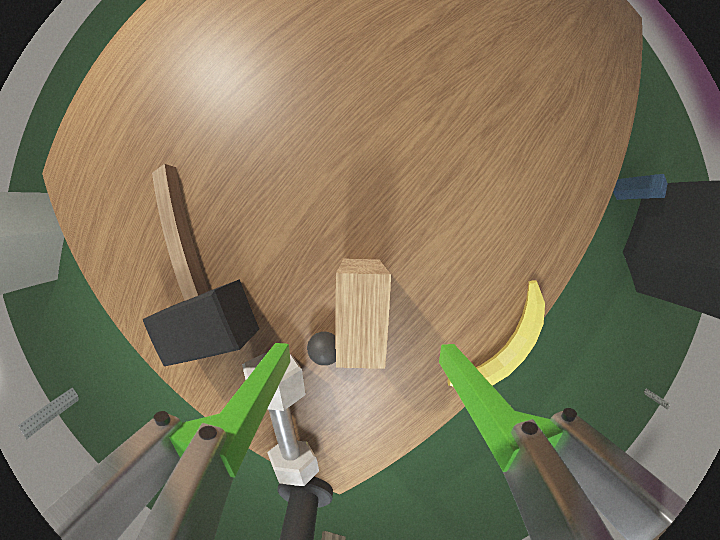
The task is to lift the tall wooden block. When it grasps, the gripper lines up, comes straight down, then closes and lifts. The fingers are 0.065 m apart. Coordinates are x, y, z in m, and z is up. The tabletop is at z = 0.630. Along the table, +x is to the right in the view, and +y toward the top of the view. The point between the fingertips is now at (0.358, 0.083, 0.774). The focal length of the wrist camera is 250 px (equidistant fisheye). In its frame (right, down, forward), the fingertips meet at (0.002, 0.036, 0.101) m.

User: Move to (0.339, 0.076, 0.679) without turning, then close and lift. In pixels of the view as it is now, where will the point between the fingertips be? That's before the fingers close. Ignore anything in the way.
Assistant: (338, 306)

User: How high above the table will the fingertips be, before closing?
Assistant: 0.049 m

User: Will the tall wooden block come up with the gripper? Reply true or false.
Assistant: false
